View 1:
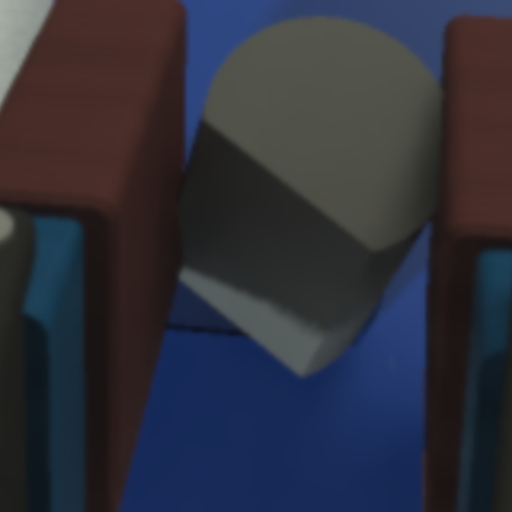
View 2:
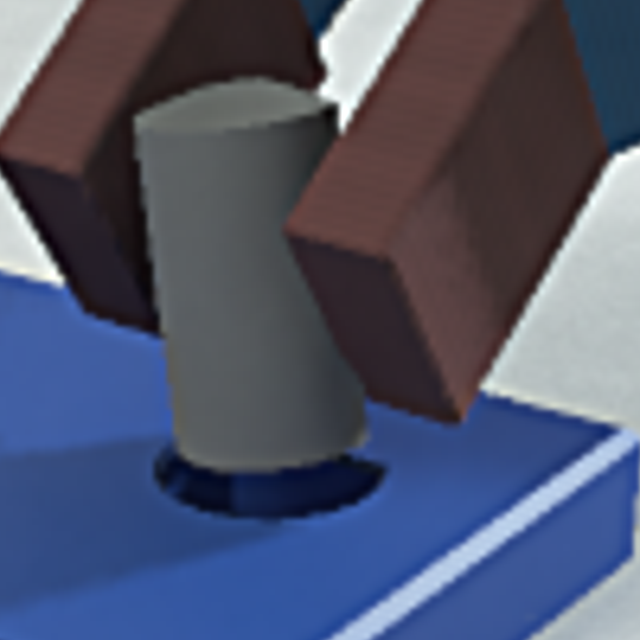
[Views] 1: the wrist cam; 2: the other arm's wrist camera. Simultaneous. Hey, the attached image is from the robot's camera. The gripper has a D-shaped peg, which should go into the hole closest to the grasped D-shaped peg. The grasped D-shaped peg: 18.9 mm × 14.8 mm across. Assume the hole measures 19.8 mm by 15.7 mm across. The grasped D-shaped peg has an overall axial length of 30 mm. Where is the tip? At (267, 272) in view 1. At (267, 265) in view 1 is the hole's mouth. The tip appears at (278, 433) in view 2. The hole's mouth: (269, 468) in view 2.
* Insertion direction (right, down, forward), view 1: [-0.02, 0.57, 0.82]
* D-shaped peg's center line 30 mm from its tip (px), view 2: (242, 104)
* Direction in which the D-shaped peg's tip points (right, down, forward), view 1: [-0.17, 0.54, 0.82]
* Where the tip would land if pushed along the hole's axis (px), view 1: (267, 284)
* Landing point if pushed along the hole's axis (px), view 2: (278, 461)
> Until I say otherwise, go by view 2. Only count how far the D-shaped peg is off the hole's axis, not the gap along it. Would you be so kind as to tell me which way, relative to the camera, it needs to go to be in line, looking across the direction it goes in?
Toward the camera
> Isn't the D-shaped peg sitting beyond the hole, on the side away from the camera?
Yes
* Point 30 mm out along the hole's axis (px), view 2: (275, 147)
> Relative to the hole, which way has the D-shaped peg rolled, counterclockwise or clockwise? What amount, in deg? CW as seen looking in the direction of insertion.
Clockwise, 32 degrees
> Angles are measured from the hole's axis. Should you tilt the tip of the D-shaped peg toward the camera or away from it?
away
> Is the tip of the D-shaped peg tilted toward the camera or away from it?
toward
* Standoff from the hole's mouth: 2.8 mm
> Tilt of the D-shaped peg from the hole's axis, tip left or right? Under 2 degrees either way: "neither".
Right
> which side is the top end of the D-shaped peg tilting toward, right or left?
left
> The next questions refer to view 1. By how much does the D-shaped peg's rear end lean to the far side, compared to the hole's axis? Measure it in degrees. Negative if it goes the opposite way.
-1
